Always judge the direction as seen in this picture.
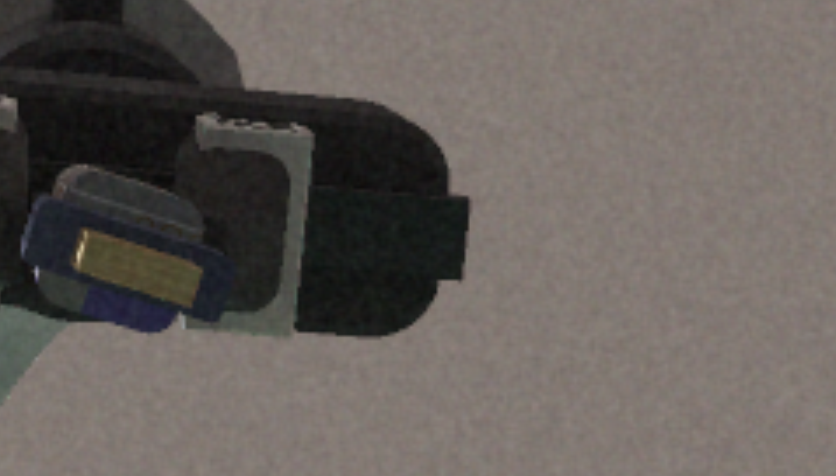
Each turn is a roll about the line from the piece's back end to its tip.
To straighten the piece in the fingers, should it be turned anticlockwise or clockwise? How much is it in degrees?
Anticlockwise, 13°
